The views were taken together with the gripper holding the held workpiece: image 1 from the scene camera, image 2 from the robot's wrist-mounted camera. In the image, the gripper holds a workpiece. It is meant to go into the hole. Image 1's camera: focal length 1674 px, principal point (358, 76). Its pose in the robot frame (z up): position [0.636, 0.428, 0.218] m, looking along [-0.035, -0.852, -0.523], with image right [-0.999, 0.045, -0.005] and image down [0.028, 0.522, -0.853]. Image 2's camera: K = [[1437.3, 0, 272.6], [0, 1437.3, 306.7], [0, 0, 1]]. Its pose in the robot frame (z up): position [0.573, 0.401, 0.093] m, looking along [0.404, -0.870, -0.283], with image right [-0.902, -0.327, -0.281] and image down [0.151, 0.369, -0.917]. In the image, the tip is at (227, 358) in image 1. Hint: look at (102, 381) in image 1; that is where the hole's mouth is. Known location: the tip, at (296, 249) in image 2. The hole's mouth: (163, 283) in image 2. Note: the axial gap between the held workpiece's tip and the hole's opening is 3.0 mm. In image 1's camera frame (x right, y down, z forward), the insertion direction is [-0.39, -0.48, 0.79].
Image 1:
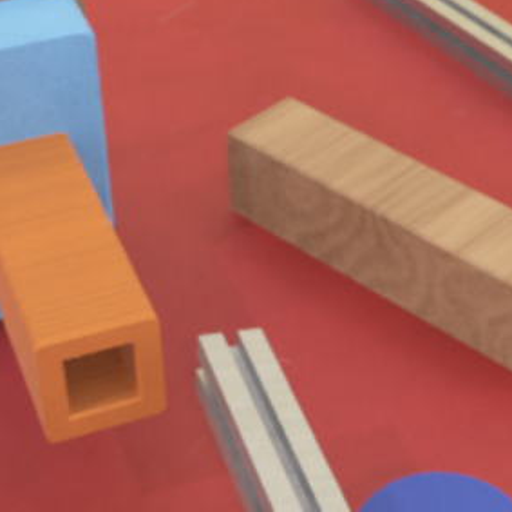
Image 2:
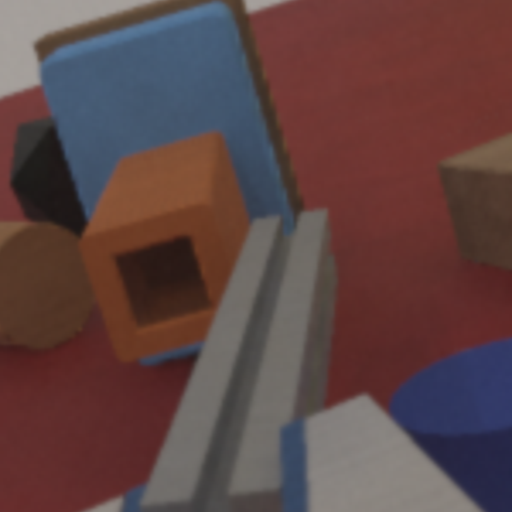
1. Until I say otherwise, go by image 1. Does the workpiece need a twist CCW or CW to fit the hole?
It needs a 7° twist CCW.
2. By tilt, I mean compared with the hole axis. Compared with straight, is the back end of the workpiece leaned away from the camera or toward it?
Toward the camera
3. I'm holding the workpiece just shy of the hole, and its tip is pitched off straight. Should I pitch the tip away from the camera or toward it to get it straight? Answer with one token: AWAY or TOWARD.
TOWARD
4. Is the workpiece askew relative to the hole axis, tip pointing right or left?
right
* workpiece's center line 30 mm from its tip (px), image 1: (283, 483)
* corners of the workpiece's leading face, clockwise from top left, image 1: (198, 336), (260, 328), (256, 380), (195, 388)
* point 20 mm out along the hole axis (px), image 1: (139, 467)
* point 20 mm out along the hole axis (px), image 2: (152, 327)
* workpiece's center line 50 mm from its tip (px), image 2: (270, 357)
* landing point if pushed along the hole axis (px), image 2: (295, 244)
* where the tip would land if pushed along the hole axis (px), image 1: (221, 346)
